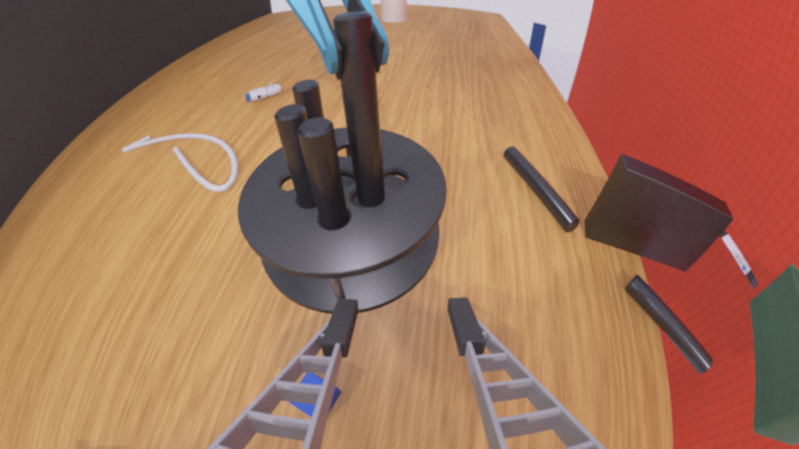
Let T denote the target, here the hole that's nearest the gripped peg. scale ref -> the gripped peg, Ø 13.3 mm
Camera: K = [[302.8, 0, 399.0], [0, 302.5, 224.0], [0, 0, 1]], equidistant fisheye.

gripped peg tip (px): (371, 199)
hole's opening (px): (365, 196)
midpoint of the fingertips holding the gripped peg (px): (360, 62)
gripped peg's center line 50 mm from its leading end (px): (360, 103)
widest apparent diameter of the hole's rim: 28 px
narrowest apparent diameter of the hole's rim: 19 px
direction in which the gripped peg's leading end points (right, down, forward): [0.03, 0.68, 0.74]
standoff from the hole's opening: 0.7 mm
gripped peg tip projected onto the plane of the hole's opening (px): (371, 200)
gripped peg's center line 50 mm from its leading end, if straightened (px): (364, 105)
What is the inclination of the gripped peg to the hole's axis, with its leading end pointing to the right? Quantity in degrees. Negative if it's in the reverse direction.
1
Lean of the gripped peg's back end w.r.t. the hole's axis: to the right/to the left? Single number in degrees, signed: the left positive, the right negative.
1
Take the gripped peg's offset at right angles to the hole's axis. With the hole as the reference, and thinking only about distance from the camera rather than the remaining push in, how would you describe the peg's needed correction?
Further from the camera
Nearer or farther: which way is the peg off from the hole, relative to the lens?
Nearer
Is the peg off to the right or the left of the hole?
It's off to the right.
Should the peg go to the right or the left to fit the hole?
It should go to the left.
